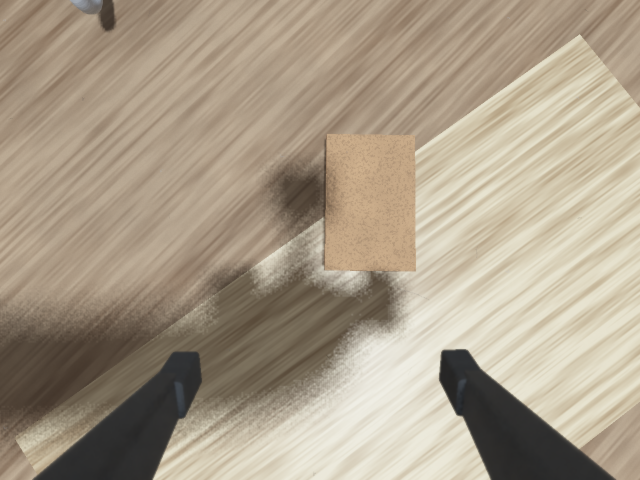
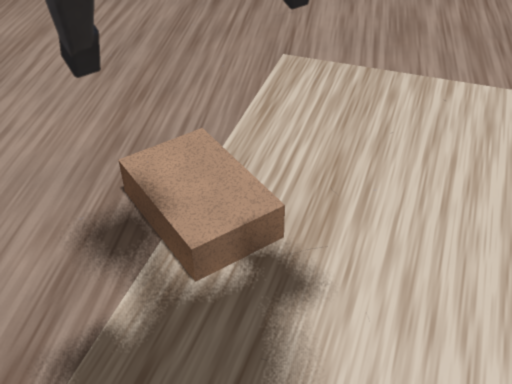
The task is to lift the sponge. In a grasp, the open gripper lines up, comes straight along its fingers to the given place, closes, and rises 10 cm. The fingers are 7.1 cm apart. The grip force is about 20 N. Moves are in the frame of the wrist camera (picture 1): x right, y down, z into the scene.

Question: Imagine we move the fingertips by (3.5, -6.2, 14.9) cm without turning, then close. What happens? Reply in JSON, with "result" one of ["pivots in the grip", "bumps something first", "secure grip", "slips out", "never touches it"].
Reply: {"result": "secure grip"}

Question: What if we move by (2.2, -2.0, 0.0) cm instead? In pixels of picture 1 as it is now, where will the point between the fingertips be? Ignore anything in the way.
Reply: (392, 300)

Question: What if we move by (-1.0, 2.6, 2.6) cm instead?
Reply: (292, 413)

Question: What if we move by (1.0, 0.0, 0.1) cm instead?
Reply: (354, 364)

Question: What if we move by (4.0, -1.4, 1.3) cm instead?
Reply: (439, 311)

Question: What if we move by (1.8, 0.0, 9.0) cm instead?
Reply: (353, 310)

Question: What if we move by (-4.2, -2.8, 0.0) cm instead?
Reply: (180, 271)

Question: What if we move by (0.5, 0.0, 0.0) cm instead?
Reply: (335, 366)
